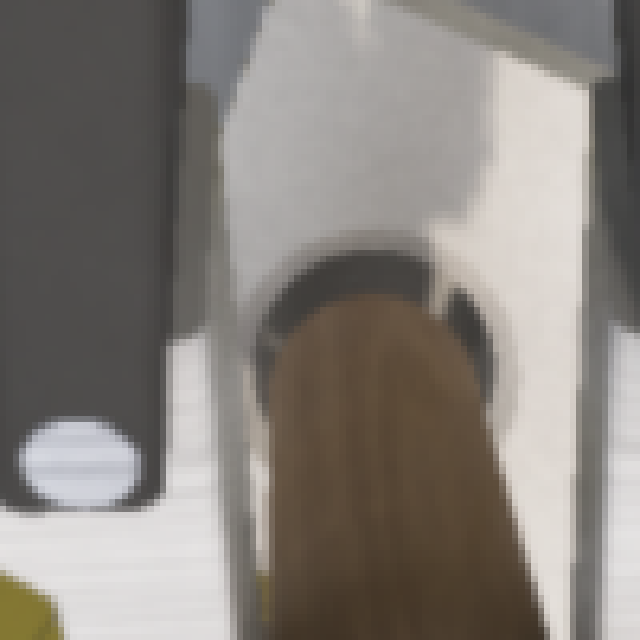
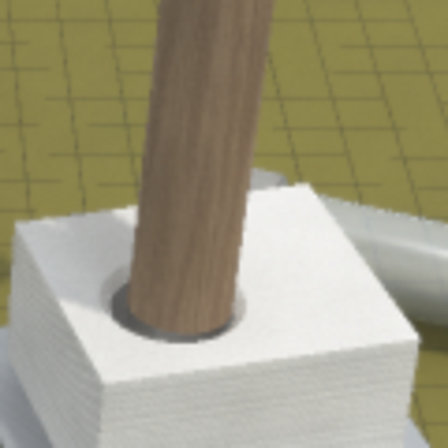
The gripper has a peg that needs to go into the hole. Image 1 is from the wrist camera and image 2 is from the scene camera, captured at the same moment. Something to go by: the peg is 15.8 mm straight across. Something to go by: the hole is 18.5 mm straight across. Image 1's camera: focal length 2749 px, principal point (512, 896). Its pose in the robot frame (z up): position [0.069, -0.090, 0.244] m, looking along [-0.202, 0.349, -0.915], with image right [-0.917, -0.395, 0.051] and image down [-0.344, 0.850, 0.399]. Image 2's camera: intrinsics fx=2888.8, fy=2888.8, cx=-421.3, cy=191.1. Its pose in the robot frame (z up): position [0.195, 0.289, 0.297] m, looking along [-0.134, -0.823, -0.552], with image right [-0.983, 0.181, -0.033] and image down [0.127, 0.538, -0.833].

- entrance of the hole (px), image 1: (374, 376)
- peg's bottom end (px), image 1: (373, 399)
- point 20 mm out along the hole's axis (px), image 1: (376, 442)
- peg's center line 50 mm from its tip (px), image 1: (400, 596)
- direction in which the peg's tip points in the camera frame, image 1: [-0.08, -0.40, 0.91]
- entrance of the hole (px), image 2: (172, 300)
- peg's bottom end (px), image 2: (180, 303)
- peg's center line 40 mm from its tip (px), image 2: (207, 75)
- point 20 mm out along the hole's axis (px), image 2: (183, 190)
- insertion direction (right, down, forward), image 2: [0.03, 0.83, 0.55]
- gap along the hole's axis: 0.4 mm
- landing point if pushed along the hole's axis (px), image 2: (179, 305)
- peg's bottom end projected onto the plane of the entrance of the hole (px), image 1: (373, 398)
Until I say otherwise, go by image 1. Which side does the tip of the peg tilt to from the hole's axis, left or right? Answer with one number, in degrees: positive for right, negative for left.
-1
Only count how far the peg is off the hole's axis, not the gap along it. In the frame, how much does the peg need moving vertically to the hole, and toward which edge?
1.7 mm, toward the top edge
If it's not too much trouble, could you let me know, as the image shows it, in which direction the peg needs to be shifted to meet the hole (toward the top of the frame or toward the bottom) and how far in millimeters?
Toward the top of the frame, 1.7 mm
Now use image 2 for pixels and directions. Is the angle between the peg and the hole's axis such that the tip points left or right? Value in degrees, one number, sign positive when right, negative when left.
-1
